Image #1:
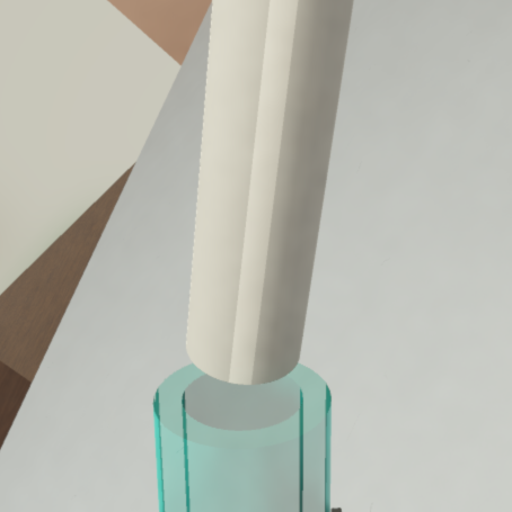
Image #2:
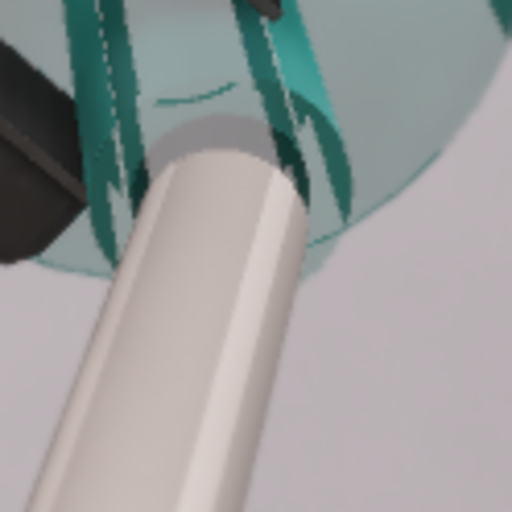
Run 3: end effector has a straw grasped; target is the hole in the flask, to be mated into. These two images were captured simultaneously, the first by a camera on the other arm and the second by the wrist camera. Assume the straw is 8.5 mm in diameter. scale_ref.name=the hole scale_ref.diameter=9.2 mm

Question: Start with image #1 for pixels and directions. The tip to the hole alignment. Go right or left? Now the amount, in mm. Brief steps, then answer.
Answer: Tip at (243, 346), hole at (242, 396)
Gap along the axis ≈ 4.3 mm
Pushed straight in, it lands at (244, 397)
Its miss has a component of 1.9 px right
Scale that way ≈ 13.19 px/mm
Offset = 1.9 / 13.19 = 0.1 mm
So: left, 0.1 mm
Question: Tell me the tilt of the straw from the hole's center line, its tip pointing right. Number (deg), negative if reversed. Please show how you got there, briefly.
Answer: Tip at (243, 346)
20 mm back along its center line: (272, 94)
If it were straight, that would be at (237, 80)
The difference has a component of 32.9 px right
At about 15.17 px/mm, that's 32.9 / 15.17 = 2.2 mm
Its back end leans asin(2.2 / 20) = 6° that way, so its tip points left
So: -6
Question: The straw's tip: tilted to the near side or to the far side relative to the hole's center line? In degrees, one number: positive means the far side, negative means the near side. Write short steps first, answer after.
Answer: If it were straight, the straw would be seen about 62° from end-on
It's seen about 53° from end-on
Its back end leans 62 - 53 = 9° to the near side, so its tip points to the far side
So: 9
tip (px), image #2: (222, 229)
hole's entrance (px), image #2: (219, 196)
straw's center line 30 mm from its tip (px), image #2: (141, 491)
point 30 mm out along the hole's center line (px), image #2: (282, 471)
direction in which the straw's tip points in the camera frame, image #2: [0.28, -0.41, 0.87]
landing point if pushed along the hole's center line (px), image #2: (215, 196)
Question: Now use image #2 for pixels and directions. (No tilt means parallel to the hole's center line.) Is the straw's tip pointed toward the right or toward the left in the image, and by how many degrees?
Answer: Toward the right, 11°
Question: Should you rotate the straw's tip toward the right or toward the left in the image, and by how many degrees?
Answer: Toward the left, 11°
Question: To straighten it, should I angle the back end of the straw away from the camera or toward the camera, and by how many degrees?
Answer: Away from the camera, 5 degrees
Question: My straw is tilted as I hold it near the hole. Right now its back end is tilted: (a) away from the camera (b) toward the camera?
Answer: b
